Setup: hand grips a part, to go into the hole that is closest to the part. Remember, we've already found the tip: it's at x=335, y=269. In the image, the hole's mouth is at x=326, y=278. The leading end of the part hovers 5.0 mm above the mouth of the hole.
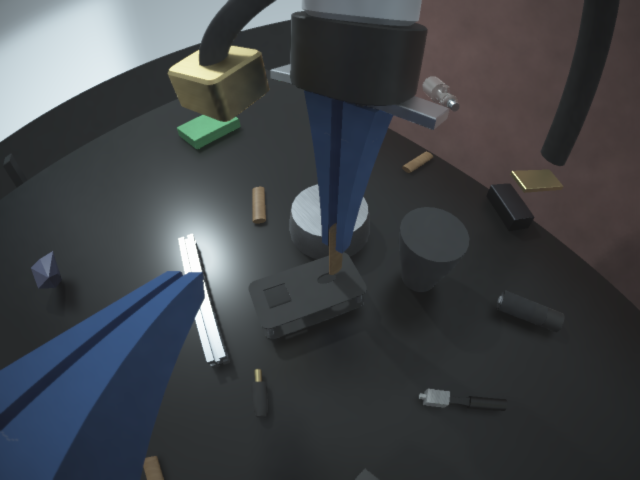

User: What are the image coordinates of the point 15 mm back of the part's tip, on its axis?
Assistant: x=335, y=258

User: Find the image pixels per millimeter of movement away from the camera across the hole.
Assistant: 1.0

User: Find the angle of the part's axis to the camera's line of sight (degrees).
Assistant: 34.8°

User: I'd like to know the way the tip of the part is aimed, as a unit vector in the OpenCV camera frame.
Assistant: [0.02, 0.64, 0.77]

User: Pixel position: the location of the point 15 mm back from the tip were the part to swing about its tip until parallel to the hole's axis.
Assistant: x=335, y=258

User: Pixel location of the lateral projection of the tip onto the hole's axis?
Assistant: x=326, y=274

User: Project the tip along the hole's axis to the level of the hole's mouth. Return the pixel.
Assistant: x=335, y=272

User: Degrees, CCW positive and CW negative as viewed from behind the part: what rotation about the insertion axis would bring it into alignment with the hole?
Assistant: -23.0°

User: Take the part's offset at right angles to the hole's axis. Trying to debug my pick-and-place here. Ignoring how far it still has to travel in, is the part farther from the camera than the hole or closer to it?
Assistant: Farther

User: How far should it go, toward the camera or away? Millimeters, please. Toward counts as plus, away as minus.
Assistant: +5 mm
